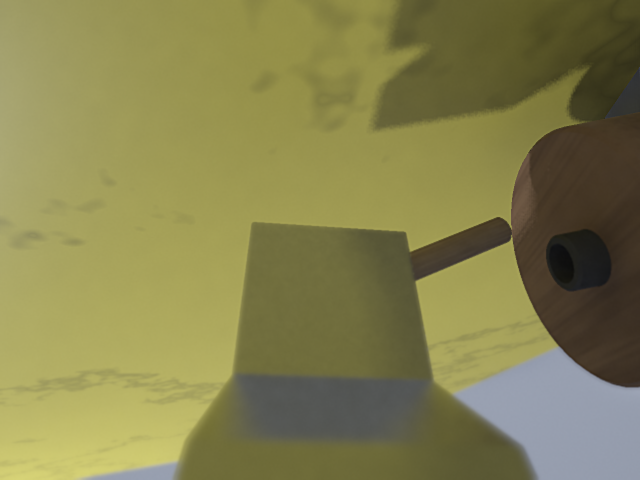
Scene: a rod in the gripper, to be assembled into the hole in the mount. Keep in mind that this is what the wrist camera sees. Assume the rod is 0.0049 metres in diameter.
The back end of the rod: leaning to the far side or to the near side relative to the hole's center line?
Near side
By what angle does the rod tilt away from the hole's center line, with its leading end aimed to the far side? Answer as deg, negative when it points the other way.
11
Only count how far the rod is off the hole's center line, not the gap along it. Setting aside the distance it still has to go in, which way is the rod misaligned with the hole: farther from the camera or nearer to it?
Farther
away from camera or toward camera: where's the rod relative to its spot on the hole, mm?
away from camera, 10 mm
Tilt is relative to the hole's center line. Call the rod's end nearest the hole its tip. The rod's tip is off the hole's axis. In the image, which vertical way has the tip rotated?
Up
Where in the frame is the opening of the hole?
(561, 263)
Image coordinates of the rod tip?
(503, 229)
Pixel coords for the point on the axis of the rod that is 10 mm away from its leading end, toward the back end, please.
(455, 248)
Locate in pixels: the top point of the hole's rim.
(555, 243)
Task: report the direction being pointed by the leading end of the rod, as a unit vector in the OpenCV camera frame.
[0.91, -0.34, 0.23]
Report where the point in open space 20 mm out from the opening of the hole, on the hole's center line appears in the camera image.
(433, 289)
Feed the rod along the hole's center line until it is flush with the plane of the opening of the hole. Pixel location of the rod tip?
(518, 226)
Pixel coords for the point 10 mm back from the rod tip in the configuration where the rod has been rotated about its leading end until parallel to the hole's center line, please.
(448, 240)
